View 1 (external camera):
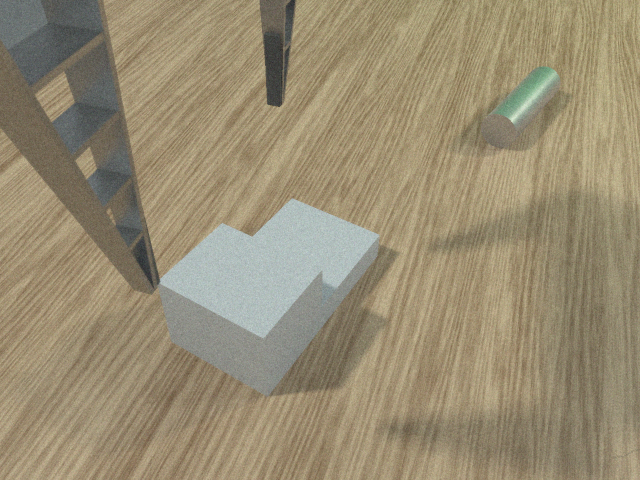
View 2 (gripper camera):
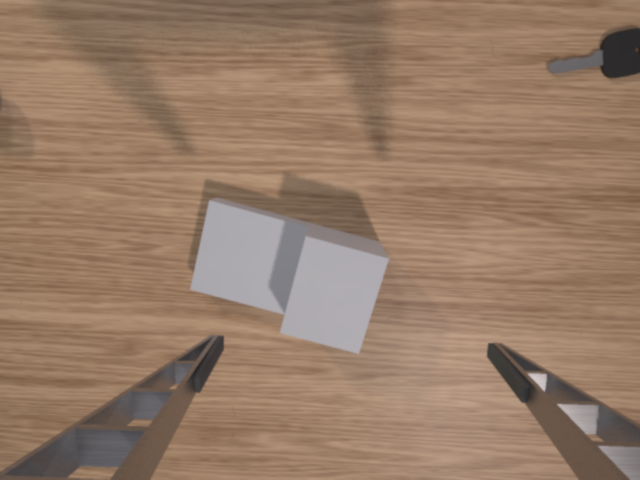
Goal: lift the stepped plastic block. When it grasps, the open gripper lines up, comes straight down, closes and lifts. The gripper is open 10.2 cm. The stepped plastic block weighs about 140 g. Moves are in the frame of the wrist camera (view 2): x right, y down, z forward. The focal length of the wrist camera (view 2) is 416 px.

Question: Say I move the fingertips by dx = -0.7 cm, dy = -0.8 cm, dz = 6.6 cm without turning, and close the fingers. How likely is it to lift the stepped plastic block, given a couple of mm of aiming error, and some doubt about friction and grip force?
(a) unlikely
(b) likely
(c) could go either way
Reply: b

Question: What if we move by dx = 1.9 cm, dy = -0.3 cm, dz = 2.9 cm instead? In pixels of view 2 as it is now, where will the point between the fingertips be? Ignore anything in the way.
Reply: (391, 323)

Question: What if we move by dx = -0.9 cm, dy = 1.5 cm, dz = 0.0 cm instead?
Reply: (332, 383)
